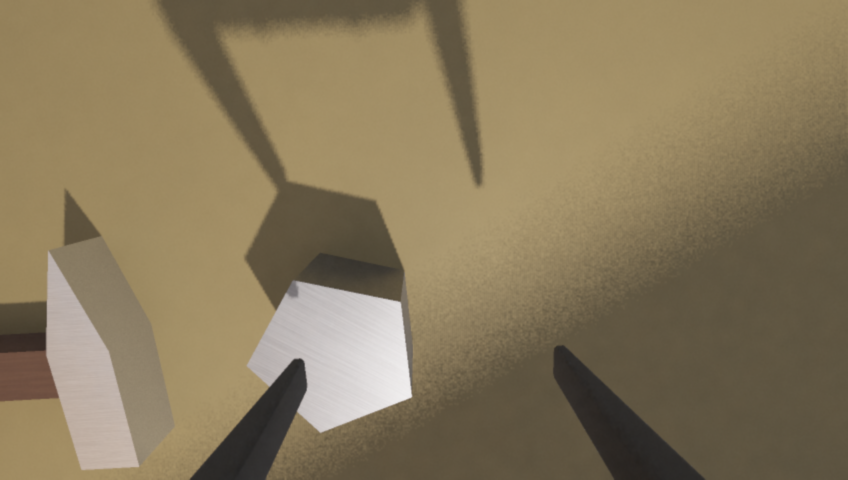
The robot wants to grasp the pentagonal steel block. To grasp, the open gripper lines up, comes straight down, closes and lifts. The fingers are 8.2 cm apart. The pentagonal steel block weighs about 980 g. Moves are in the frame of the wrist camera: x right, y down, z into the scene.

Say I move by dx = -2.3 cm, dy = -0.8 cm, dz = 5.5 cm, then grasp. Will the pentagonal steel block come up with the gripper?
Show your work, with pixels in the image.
Open fingertips: (292, 316) and (465, 308)
Their height above the table: 1.2 cm
Way in: a finger hits the pentagonal steel block at (265, 358).
Answer: No.
